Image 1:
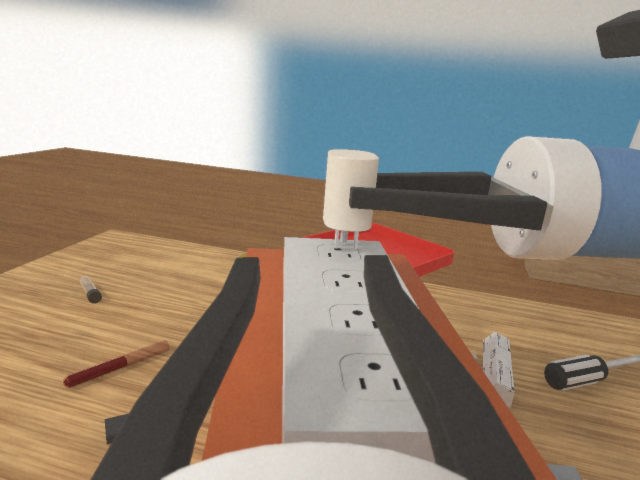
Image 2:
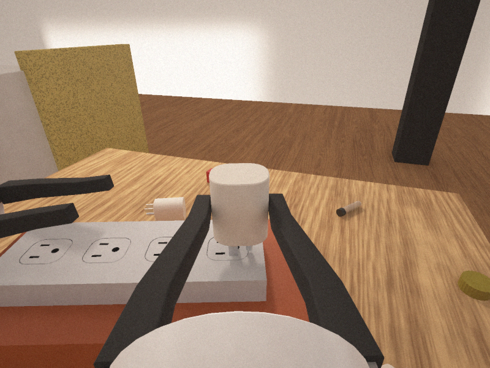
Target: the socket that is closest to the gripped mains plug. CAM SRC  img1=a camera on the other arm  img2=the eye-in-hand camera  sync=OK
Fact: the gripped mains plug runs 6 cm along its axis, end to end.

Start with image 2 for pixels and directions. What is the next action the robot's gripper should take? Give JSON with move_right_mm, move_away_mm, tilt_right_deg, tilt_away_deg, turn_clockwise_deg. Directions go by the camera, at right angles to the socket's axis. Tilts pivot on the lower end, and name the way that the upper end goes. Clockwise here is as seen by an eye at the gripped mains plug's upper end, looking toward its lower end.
{"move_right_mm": -9.4, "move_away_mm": 5.2, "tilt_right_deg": 0, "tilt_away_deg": 0, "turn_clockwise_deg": 0}
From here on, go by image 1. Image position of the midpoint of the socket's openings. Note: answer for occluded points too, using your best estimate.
x=338, y=252
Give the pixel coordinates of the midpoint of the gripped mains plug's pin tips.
x=344, y=244
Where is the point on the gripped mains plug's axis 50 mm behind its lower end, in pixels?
x=351, y=170
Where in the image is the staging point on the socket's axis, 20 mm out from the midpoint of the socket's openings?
x=341, y=222
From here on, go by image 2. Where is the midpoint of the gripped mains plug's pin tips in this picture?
x=241, y=249
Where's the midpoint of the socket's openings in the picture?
x=227, y=247
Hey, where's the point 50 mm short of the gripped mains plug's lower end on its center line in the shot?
x=239, y=187
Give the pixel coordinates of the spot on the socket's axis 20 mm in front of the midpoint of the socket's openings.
x=226, y=224
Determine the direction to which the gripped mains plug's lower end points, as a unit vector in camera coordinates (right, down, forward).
[0.01, 0.88, 0.47]
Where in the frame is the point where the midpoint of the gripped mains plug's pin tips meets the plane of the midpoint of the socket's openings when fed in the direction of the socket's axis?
x=241, y=251
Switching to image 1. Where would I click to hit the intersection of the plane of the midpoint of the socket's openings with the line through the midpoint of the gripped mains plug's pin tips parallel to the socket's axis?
x=344, y=247
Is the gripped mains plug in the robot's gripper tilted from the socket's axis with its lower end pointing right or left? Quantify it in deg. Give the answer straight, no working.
0 degrees
